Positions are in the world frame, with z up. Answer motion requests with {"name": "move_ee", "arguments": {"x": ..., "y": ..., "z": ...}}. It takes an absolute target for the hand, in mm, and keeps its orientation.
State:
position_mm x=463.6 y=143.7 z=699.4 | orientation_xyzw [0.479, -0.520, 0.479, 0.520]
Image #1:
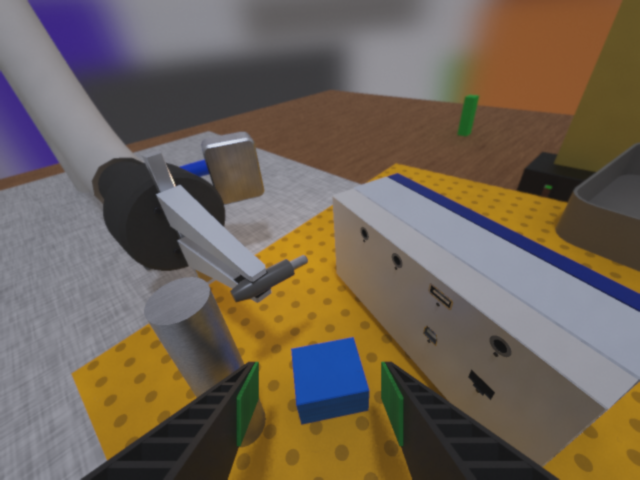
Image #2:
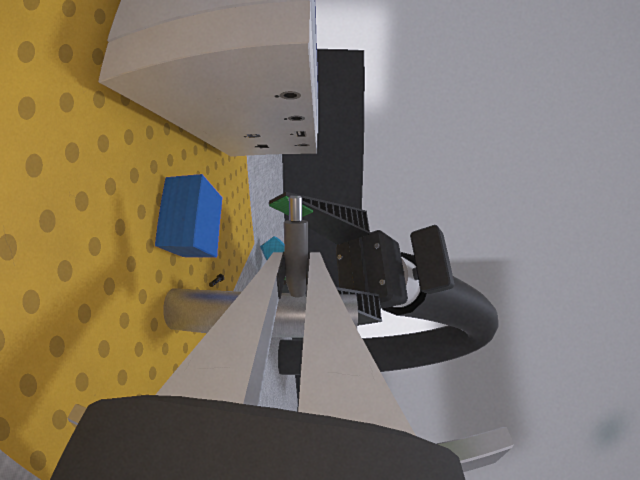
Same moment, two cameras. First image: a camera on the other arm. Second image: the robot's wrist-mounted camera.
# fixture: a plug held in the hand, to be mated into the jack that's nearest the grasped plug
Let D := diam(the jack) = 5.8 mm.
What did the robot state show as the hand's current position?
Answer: x=463.6 y=143.7 z=699.4
